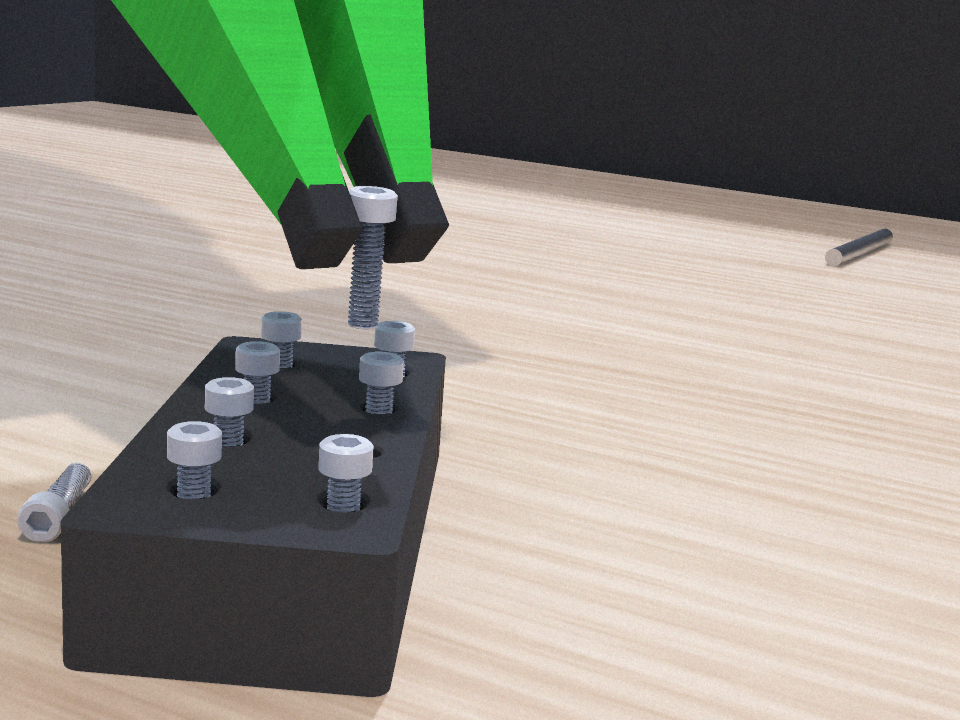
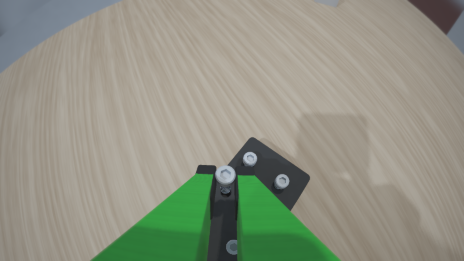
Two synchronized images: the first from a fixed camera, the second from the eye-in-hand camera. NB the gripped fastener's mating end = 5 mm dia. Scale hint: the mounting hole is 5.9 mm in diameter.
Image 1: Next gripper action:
Tilt the gripped fastener's top 2 degrees to the far side, pivoting on its lower end. Move the gripped fastener 1.1 mm right and 2.2 mm to the near side. Then push it straight in.
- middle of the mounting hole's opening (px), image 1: (363, 450)
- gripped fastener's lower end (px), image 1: (362, 324)
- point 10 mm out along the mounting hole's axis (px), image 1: (366, 392)
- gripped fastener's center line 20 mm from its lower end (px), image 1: (371, 201)
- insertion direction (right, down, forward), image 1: [-0.07, 0.96, 0.28]
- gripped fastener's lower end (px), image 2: (225, 188)
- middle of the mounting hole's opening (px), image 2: (226, 192)
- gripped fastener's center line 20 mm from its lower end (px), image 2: (225, 175)
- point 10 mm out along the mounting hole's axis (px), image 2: (226, 188)
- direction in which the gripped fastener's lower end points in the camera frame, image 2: [-0.03, 0.51, 0.86]
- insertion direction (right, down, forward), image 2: [-0.03, 0.47, 0.88]
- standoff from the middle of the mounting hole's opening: 20.5 mm
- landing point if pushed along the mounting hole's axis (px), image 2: (225, 196)
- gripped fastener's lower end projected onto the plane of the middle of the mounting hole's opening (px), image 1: (356, 445)
